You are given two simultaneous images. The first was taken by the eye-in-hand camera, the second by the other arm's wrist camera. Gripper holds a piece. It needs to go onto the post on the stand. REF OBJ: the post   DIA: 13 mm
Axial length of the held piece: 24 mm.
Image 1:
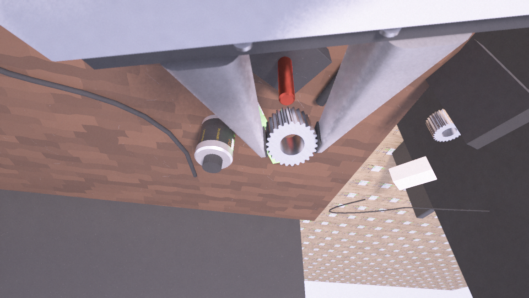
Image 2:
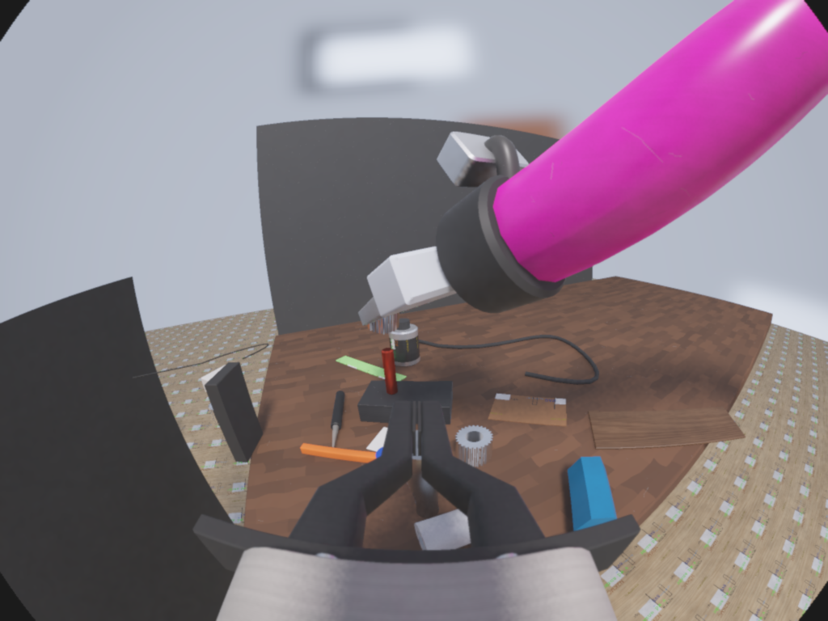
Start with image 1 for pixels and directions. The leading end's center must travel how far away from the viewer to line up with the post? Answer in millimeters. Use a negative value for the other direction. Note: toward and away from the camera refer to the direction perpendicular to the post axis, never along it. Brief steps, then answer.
Image 1: leading end at (288, 128), post at (286, 100)
Image 2: leading end at (383, 324), post at (387, 349)
Let g be the gap along the axis, d the offset away from image 1's camera, and s the offset to the right in image 1
s ≈ -0.2 mm
In image 1 it looks 19.9 mm out along the axis: 0.64 g + 0.77 d = 19.9
In image 2 it looks 26.5 mm out along the axis: 0.92 g + 0.33 d - 0.19 s = 26.5
Solving: g = 27.8 mm, d = 2.8 mm
So: -2.8

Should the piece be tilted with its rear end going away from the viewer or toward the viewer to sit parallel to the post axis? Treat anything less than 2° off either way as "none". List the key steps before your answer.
If it were straight, the piece would be seen about 46° from end-on
It's seen about 28° from end-on
Its rear end leans 46 - 28 = 18° toward the viewer, so its leading end points away from the viewer
So: away

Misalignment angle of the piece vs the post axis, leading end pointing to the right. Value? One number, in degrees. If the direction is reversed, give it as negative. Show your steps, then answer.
Leading end at (288, 128)
20 mm back along its center line: (291, 142)
If it were straight, that would be at (289, 149)
The difference has a component of 2.4 px to the right
At about 1.5 px/mm, that's 2.4 / 1.5 = 1.6 mm
Its rear end leans asin(1.6 / 20) = 5° that way, so its leading end points to the left
So: -5
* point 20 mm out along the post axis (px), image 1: (287, 117)
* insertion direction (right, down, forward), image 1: [0.02, -0.77, 0.63]
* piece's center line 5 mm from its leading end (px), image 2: (383, 320)
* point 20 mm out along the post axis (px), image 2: (385, 332)
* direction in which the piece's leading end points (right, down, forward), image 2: [-0.06, 0.85, 0.53]
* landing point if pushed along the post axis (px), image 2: (385, 348)
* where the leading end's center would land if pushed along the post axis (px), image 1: (286, 103)
